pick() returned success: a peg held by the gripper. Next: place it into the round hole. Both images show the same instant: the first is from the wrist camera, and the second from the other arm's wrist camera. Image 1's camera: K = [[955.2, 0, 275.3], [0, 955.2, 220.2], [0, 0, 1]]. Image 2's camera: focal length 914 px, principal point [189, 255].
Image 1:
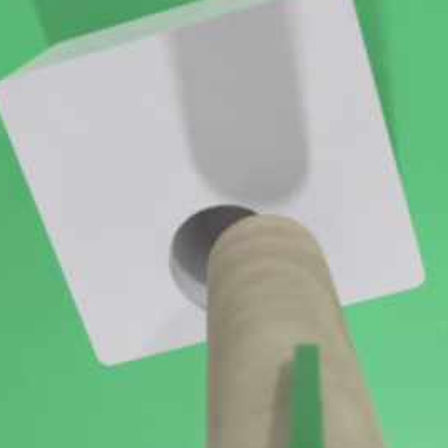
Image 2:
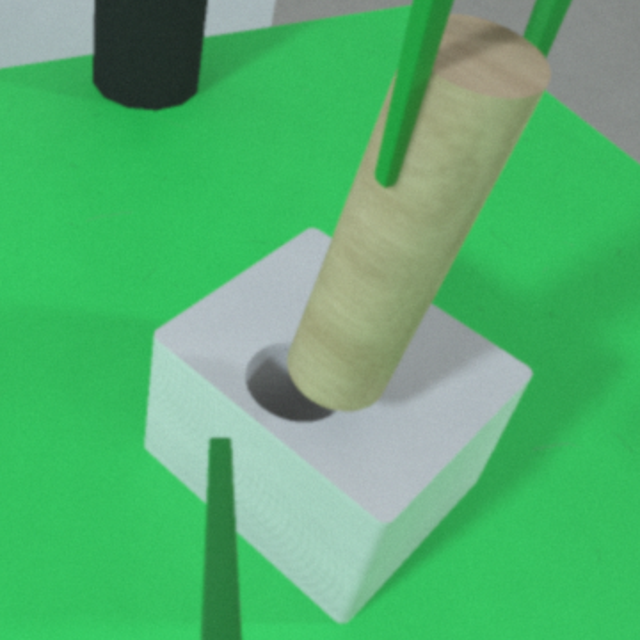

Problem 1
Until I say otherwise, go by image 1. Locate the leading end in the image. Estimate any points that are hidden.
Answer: [267, 270]

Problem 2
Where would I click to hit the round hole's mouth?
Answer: [227, 261]

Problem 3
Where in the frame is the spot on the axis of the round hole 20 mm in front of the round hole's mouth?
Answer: [221, 291]

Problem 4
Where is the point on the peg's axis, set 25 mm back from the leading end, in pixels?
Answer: [273, 310]

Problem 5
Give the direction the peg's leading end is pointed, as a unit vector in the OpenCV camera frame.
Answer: [-0.06, -0.31, 0.95]

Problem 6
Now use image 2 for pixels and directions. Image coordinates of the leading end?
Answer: [336, 368]

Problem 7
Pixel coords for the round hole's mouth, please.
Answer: [296, 380]

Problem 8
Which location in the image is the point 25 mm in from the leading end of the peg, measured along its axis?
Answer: [361, 314]

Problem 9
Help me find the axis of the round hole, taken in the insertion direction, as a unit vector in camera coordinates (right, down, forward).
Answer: [-0.09, 0.74, 0.67]

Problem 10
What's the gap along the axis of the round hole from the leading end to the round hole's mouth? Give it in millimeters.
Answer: 15.8 mm

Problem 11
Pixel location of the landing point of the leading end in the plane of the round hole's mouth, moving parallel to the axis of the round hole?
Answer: [326, 402]

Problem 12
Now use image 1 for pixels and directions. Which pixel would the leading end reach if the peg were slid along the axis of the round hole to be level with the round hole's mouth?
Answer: [269, 247]

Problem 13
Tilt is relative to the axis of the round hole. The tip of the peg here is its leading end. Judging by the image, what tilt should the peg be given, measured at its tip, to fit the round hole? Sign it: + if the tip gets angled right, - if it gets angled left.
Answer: 5°

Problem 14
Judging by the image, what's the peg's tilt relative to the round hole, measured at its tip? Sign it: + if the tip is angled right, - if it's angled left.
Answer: -5°

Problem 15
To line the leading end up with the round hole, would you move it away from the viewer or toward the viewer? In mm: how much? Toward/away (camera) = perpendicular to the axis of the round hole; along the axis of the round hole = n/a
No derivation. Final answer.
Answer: 5.6 mm away

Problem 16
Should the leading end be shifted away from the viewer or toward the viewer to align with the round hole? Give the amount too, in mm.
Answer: 5.6 mm away

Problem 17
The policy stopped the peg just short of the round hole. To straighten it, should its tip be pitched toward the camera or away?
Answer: Its tip should be pitched toward the camera.

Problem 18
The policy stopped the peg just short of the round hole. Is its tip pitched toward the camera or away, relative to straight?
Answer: Its tip is pitched away from the camera.

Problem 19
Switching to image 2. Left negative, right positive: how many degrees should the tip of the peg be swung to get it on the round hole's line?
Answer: 5°

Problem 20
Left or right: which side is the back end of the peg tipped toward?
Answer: Right

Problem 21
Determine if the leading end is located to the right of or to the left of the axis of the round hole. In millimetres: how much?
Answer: 10.8 mm right
